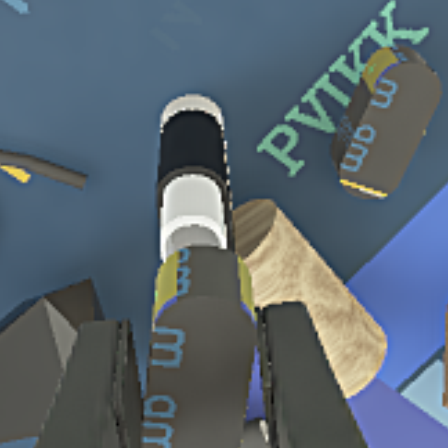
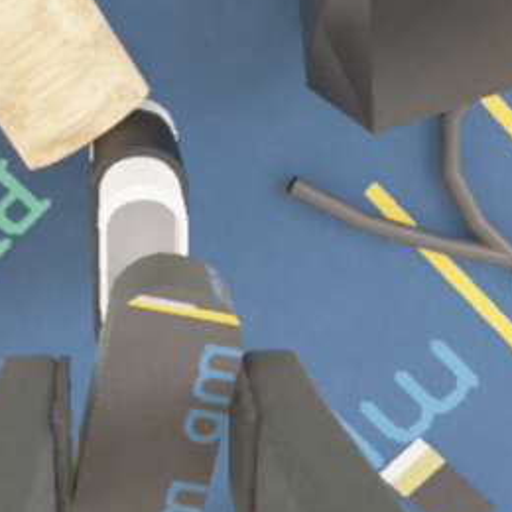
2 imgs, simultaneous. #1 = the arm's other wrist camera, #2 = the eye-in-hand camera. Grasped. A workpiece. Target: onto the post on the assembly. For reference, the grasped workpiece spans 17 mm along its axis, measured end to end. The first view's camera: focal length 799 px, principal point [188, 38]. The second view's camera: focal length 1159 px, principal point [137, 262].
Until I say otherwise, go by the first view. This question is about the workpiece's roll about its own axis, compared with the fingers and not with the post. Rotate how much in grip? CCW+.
+13°
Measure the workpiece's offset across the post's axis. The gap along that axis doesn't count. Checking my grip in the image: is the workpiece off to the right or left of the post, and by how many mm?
Left, 1 mm
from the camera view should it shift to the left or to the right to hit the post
to the right
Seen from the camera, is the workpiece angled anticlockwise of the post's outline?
No
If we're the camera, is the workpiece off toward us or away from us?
toward us
